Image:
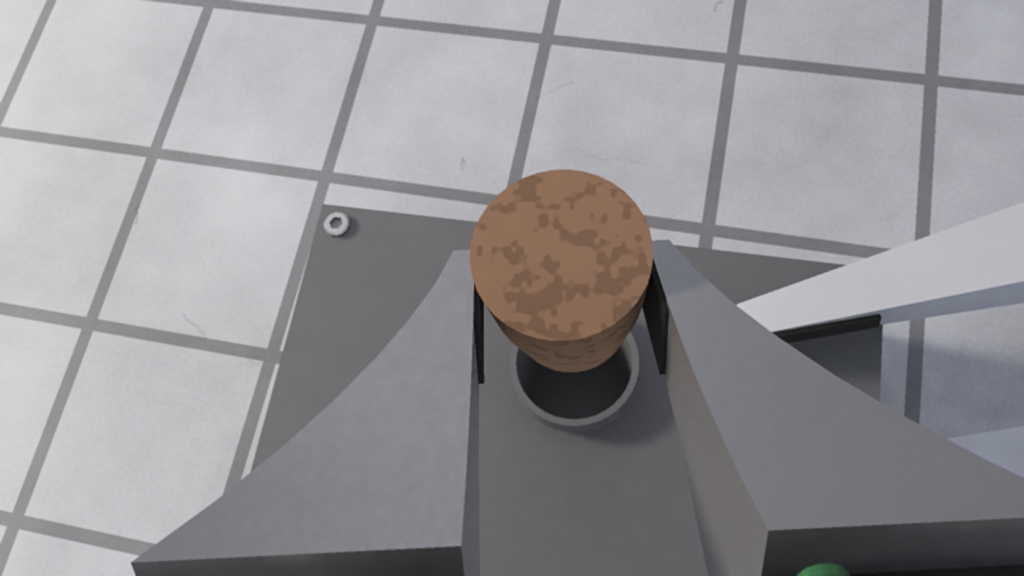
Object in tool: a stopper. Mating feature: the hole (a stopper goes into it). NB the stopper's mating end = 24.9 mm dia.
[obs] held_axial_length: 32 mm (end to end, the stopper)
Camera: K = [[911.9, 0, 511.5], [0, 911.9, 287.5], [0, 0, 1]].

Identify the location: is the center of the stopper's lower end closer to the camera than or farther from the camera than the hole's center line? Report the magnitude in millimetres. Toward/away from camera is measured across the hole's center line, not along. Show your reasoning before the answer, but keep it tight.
Leading end at (570, 316), hole at (573, 361)
Gap along the axis ≈ 40.5 mm
Pushed straight in, it lands at (579, 376)
Its miss has a component of 15.5 px closer to the camera
Scale that way ≈ 4.42 px/mm
Offset = 15.5 / 4.42 = 3.5 mm
Answer: Closer, 3.5 mm

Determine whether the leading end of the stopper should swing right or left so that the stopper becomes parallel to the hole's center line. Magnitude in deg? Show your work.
Leading end at (570, 316)
30 mm back along its center line: (561, 256)
If it were straight, that would be at (561, 249)
The difference has a component of 1.3 px left
At about 6.87 px/mm, that's 1.3 / 6.87 = 0.2 mm
Its back end leans asin(0.2 / 30) = 0° that way
Answer: 0°

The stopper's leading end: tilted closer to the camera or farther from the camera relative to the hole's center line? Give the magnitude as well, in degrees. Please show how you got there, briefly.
If it were straight, the stopper would be seen about 19° from end-on
It's seen about 17° from end-on
Its back end leans 19 - 17 = 2° closer to the camera, so its leading end points farther from the camera
Answer: Farther, 2°
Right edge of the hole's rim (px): (631, 353)
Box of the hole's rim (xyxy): [516, 307, 632, 419]
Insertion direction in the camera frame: [0.11, 0.35, 0.93]
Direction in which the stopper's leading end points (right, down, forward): [0.11, 0.32, 0.94]
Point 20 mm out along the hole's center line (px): (569, 333)
